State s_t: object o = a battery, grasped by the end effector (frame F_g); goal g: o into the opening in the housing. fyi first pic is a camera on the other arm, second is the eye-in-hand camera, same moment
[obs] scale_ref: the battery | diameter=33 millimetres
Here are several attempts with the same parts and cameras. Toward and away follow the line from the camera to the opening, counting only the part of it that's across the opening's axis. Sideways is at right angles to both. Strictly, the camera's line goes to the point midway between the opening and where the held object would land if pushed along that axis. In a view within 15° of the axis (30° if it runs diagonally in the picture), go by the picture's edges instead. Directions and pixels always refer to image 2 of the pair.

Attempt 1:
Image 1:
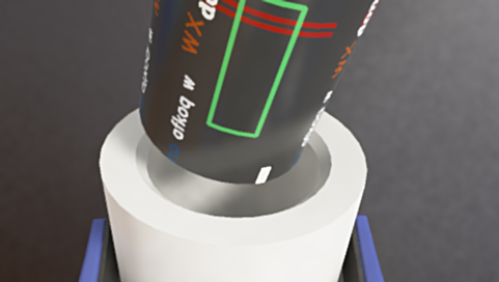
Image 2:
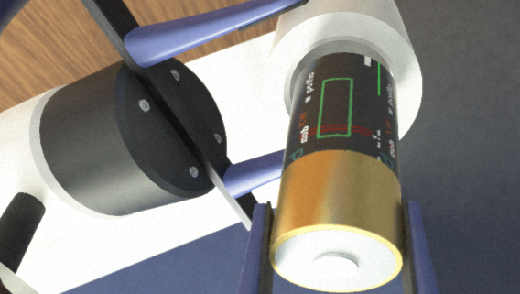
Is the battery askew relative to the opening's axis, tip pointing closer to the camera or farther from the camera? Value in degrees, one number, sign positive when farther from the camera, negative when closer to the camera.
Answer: -15
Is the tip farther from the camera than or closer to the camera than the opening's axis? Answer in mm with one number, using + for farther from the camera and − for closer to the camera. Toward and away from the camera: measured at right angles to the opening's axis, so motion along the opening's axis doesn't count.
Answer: -2.7
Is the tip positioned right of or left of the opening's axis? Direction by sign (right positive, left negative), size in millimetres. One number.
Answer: 1.0
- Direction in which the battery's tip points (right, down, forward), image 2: [0.05, -0.83, 0.55]

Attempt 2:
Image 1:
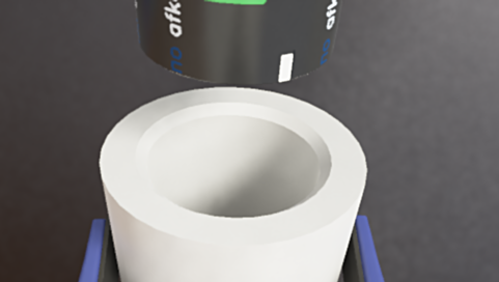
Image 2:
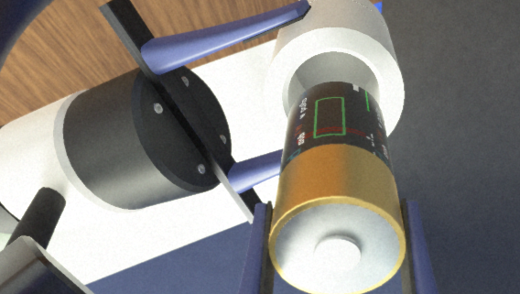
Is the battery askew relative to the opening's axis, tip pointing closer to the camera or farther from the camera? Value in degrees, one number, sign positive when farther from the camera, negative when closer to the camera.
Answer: 0
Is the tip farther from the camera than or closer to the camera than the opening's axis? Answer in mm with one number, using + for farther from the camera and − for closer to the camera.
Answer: -0.7
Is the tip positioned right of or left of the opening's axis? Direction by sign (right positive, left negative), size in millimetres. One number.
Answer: 0.5
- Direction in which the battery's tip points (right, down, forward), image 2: [-0.01, -0.66, 0.75]

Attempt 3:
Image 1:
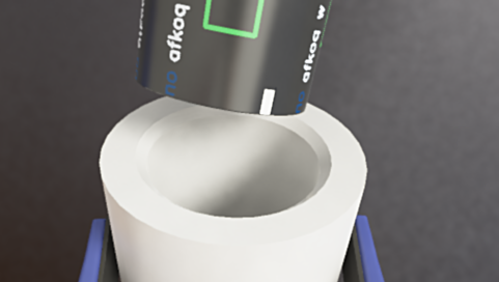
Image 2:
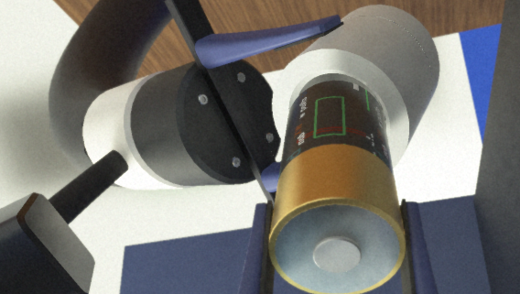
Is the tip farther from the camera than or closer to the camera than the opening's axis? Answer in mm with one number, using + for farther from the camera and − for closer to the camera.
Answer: -5.4
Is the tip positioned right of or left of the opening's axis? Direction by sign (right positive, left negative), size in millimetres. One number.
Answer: 0.2
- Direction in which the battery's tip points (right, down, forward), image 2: [-0.01, -0.66, 0.75]

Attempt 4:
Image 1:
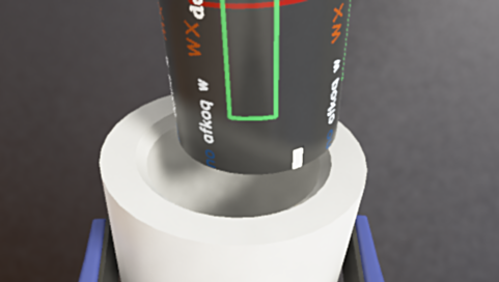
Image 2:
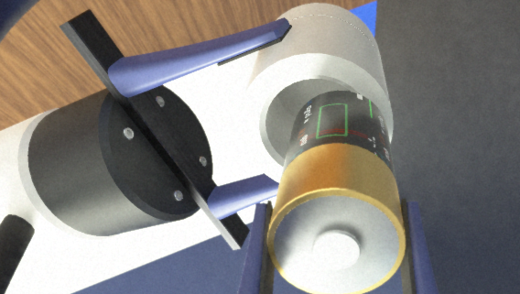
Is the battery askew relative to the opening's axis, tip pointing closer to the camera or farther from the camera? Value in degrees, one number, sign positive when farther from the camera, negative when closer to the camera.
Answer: 5
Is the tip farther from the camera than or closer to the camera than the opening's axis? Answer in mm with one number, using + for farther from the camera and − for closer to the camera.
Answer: 1.5
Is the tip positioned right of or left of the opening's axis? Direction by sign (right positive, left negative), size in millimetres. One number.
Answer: 8.2
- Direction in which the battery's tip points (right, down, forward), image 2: [0.02, -0.60, 0.80]
